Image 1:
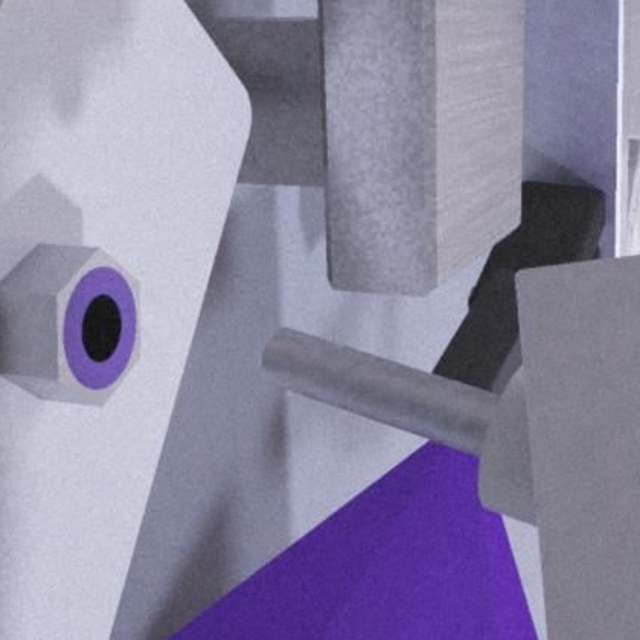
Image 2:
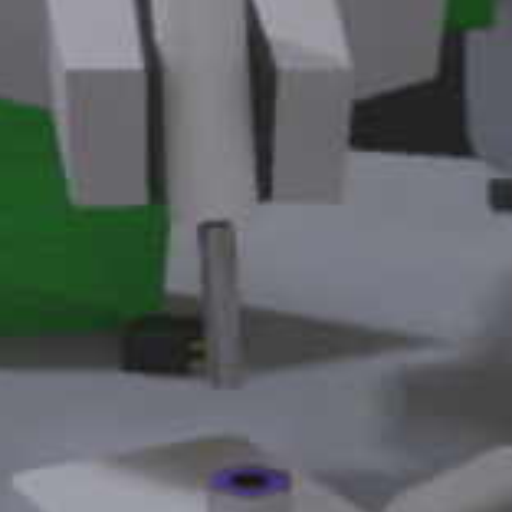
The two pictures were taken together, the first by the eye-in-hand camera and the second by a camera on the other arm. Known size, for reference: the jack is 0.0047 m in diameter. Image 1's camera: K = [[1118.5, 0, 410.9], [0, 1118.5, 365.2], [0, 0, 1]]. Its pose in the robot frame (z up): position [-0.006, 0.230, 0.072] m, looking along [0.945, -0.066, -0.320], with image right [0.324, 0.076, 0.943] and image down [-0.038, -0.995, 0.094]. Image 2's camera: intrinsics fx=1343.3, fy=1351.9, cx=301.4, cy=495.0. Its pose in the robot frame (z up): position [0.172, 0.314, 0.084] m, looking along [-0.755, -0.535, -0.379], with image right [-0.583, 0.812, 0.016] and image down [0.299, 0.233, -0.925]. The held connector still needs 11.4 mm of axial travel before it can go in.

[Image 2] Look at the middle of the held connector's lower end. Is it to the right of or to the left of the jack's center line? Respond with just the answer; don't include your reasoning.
left
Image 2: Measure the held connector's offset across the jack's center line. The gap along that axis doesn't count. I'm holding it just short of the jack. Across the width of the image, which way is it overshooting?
To the left.
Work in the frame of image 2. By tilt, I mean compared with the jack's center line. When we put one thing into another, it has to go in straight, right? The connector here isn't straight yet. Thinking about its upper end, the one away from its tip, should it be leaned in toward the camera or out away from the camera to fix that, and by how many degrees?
In toward the camera, 11.9 degrees.
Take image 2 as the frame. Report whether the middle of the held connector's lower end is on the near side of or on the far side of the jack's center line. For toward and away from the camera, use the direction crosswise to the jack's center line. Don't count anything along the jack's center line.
near side
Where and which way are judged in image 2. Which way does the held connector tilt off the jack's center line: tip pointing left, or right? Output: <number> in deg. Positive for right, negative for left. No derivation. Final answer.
4.2
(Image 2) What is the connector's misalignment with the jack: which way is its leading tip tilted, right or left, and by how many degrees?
Right, 4.2 degrees
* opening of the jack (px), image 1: (101, 328)
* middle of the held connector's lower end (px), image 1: (271, 353)
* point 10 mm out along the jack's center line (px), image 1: (232, 341)
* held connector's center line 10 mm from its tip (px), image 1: (399, 396)
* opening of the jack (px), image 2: (249, 480)
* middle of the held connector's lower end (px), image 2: (227, 389)
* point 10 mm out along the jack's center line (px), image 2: (249, 396)
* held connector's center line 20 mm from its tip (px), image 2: (213, 202)
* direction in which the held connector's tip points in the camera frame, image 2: [0.07, 0.98, 0.18]
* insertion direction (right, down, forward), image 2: [-0.02, 0.93, 0.38]
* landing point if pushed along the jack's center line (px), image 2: (228, 487)
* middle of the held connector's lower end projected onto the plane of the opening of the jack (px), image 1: (125, 338)
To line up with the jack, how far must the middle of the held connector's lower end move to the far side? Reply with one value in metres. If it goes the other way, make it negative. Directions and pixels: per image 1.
-0.0030
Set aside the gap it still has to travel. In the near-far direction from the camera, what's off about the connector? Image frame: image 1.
It's too far from the camera.
